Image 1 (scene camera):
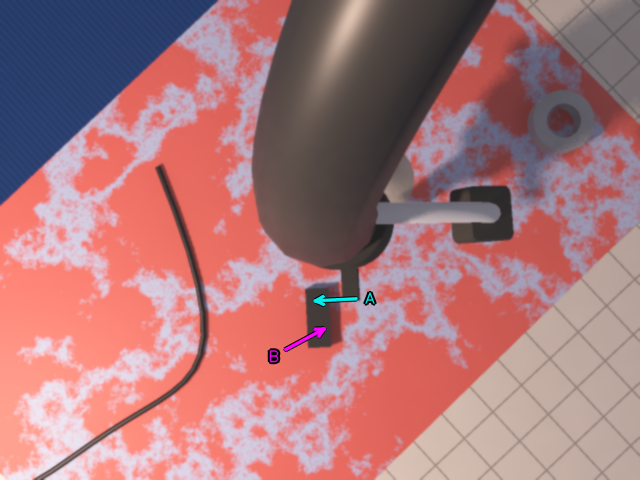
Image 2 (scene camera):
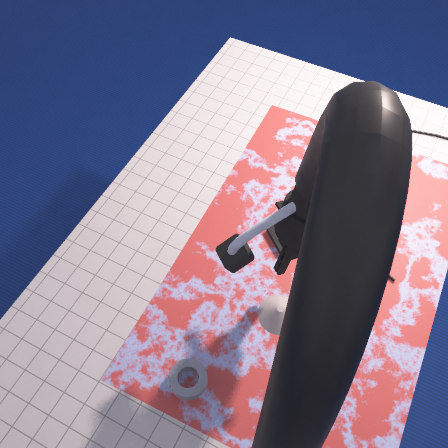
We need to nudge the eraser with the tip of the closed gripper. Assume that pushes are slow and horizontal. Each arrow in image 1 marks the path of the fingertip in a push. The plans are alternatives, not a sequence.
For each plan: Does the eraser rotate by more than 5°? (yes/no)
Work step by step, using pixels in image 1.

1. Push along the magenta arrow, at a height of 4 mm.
Center of mass: (318, 317)
Path: (285, 349) to (324, 328)
Looking along the push, its line passes 12 mm right of the center of mass.
Pushing on the right turns it counterclockwise.
Answer: yes

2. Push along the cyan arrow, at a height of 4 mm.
Center of mass: (318, 317)
Path: (356, 298) to (315, 300)
Looking along the push, its line passes 16 mm right of the center of mass.
Pushing on the right turns it counterclockwise.
Answer: yes
